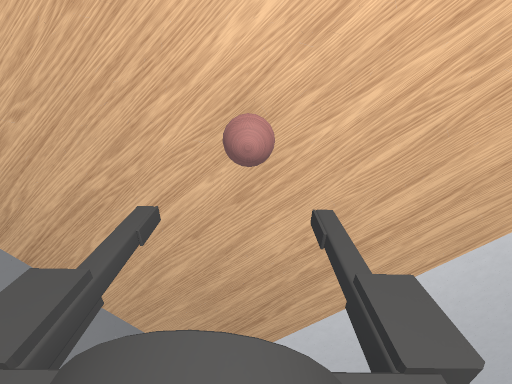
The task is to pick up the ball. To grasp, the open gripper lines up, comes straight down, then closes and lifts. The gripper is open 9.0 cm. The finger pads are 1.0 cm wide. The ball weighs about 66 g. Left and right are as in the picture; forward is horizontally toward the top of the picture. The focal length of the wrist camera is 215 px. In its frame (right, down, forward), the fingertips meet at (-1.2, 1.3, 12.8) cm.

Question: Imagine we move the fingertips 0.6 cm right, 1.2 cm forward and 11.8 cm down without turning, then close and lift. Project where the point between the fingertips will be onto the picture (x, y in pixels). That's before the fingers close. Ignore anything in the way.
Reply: (249, 145)

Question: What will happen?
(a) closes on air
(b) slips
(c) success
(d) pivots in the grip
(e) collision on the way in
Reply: b

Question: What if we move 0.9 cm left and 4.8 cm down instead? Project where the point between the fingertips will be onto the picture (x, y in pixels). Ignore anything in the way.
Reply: (229, 182)

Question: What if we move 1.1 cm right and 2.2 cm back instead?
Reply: (254, 244)
